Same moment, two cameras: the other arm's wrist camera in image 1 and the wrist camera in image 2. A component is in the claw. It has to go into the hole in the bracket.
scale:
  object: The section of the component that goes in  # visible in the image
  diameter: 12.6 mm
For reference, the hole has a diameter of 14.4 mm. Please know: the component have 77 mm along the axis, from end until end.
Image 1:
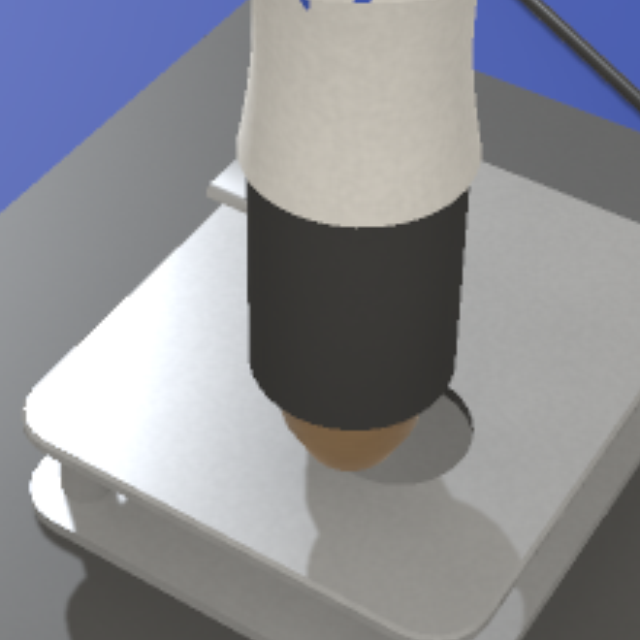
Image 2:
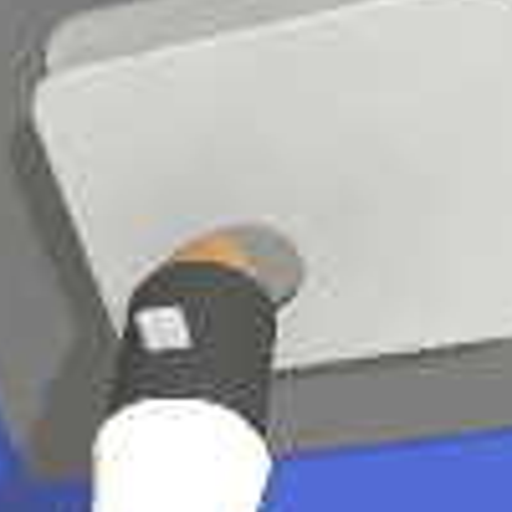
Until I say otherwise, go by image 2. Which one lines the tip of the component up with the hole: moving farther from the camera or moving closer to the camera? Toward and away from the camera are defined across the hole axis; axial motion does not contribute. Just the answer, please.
Farther
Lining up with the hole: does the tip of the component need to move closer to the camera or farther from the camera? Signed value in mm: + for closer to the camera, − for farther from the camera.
-1
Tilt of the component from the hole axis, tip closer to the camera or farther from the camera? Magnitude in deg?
0 degrees
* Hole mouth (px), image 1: (396, 425)
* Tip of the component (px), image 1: (349, 436)
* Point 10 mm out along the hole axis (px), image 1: (400, 349)
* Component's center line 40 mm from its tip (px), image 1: (360, 92)
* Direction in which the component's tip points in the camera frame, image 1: [0.00, 0.78, 0.63]
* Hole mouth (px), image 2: (246, 270)
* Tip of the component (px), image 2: (210, 262)
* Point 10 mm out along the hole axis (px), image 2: (239, 324)
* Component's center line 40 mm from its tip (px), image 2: (174, 498)
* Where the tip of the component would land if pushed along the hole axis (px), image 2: (210, 259)
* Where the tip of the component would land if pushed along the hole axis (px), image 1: (349, 441)
